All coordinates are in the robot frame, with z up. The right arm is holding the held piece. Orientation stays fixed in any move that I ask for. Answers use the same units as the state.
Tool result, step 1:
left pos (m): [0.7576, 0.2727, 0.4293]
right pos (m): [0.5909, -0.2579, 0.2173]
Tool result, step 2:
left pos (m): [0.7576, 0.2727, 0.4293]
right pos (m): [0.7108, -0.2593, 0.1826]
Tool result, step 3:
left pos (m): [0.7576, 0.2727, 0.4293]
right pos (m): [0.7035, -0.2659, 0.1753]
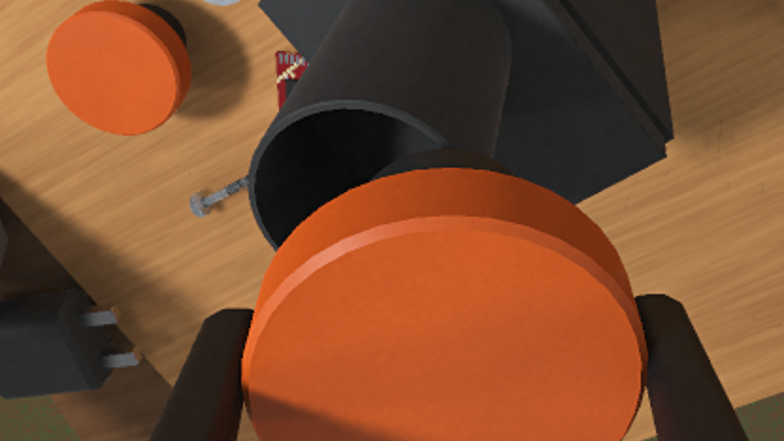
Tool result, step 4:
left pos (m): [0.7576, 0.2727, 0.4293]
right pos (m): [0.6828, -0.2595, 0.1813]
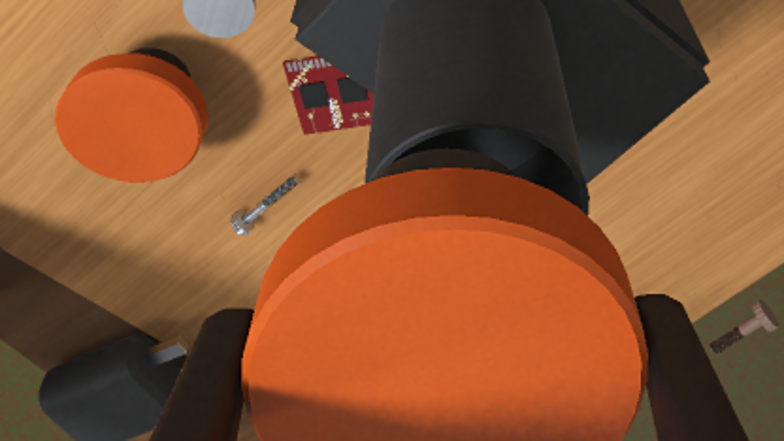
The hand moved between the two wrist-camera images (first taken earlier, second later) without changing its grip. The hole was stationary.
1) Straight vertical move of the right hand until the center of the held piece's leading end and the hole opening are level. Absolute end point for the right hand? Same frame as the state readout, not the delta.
[0.6828, -0.2595, 0.1710]

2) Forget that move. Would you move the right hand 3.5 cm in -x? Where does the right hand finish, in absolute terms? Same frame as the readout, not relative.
[0.6478, -0.2595, 0.1813]

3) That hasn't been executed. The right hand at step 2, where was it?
[0.7108, -0.2593, 0.1826]
